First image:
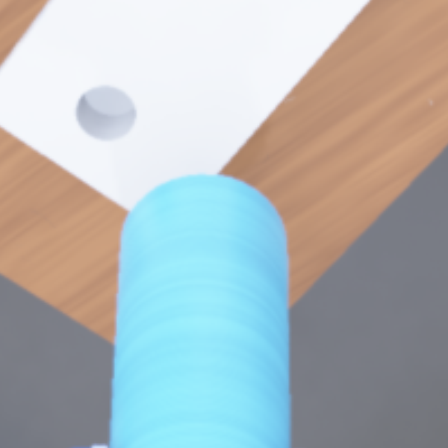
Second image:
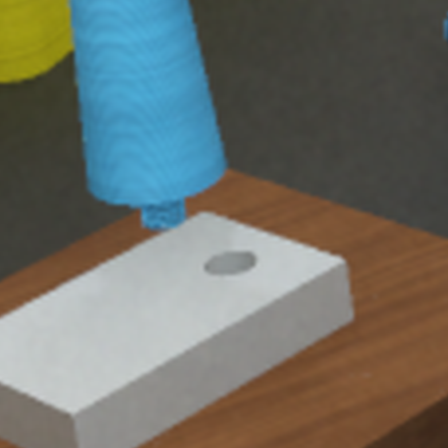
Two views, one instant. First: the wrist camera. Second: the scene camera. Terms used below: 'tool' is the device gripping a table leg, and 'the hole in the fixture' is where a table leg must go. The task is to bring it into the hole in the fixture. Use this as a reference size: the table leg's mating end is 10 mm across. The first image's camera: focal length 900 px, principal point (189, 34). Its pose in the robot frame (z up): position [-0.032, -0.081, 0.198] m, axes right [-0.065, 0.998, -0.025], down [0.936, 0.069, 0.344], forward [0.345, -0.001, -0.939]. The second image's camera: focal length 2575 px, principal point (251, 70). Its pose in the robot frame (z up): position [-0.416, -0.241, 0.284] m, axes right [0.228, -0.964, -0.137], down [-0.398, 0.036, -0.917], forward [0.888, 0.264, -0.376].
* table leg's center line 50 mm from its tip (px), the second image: (129, 6)
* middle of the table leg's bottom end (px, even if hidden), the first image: (204, 214)
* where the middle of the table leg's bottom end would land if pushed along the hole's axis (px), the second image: (165, 222)
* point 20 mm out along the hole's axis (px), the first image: (92, 165)
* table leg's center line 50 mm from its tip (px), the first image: (200, 405)
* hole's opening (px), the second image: (230, 263)

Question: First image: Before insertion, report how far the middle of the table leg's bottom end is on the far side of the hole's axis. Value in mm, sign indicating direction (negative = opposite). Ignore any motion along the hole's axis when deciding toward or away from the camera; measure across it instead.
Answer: 18.5

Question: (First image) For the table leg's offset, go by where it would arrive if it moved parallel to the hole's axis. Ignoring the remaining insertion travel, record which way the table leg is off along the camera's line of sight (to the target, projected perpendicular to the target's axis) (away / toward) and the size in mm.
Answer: Away, 18.5 mm
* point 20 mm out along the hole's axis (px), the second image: (217, 176)
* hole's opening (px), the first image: (105, 113)
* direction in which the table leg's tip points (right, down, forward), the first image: [0.03, -0.34, 0.94]
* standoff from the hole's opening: 0.3 mm
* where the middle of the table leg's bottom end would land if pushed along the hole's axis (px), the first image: (204, 213)
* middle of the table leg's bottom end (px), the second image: (164, 220)
